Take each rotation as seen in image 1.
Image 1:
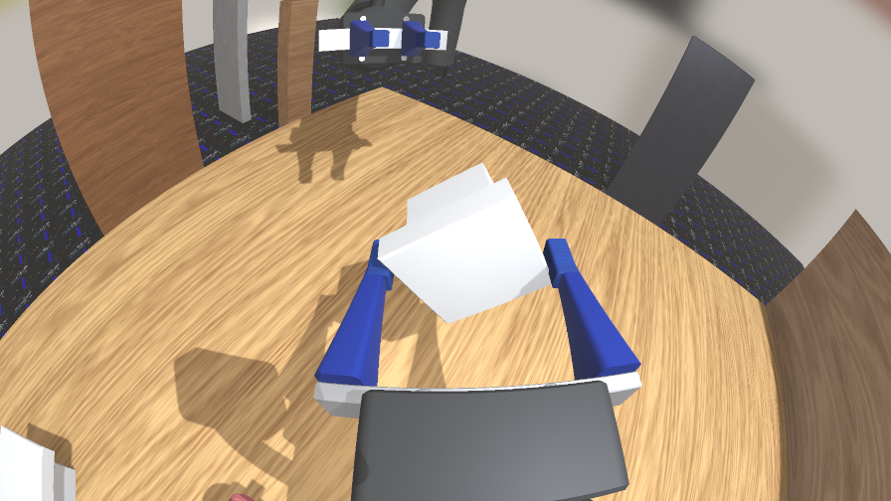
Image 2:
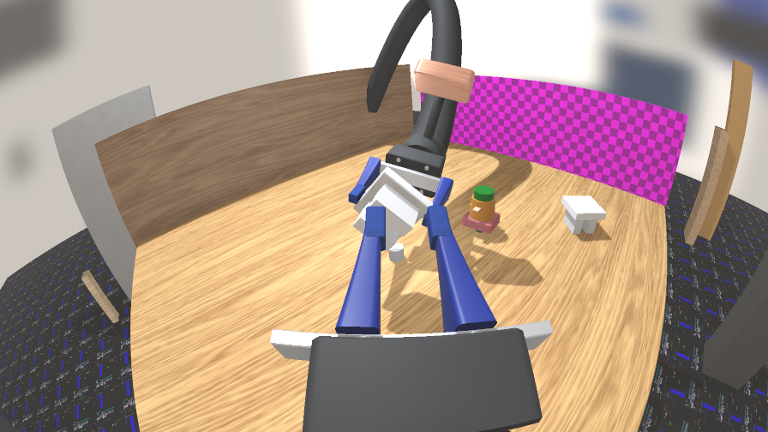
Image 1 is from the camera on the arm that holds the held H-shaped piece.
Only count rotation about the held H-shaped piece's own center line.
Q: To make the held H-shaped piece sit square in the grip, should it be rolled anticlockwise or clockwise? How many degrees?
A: Clockwise, 28°
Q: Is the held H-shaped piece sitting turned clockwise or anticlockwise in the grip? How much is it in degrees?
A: Anticlockwise, 28°
